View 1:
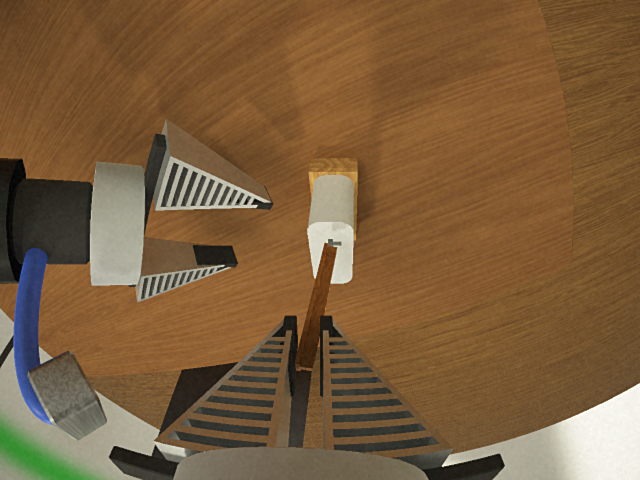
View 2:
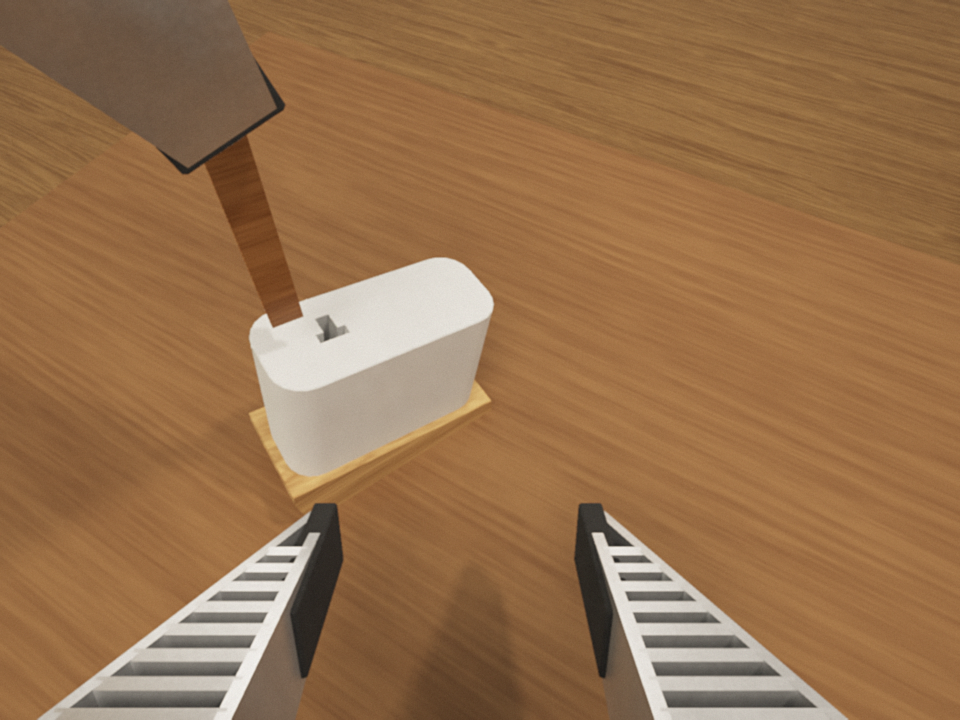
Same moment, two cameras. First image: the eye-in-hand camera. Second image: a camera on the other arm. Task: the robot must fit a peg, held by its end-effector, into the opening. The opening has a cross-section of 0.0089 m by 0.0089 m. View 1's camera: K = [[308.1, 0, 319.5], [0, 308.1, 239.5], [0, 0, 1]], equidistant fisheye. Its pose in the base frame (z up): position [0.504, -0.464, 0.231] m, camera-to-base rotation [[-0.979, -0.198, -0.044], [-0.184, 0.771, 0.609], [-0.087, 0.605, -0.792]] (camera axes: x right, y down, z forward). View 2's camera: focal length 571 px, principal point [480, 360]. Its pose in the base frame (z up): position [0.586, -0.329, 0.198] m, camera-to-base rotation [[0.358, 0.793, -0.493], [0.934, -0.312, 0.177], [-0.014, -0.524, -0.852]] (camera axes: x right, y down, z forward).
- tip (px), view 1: [330, 247]
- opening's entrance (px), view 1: [334, 243]
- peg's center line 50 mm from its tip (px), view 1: [316, 314]
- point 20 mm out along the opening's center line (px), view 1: [333, 267]
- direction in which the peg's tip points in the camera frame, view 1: [0.17, -0.65, 0.74]
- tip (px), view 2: [282, 311]
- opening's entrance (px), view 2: [328, 326]
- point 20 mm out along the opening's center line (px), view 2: [325, 275]
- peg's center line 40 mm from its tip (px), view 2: [239, 193]
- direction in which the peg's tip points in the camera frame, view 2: [-0.09, 0.49, 0.87]
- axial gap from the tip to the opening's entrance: 14 mm
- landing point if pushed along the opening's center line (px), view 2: [288, 346]
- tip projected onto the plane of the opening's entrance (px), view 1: [331, 231]

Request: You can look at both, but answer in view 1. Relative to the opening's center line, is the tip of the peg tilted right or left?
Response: right

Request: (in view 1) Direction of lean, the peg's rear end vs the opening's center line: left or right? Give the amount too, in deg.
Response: left, 6°

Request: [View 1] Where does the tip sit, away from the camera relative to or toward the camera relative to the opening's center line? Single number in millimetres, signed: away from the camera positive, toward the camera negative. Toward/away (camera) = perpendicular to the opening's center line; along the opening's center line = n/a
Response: -12

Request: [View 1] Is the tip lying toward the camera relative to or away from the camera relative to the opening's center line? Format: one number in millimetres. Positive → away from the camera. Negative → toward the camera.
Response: -12

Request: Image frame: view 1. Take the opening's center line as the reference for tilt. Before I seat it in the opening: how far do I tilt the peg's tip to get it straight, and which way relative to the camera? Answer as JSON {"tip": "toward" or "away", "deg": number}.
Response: {"tip": "toward", "deg": 8}

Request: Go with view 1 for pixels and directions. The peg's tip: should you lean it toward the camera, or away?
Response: toward
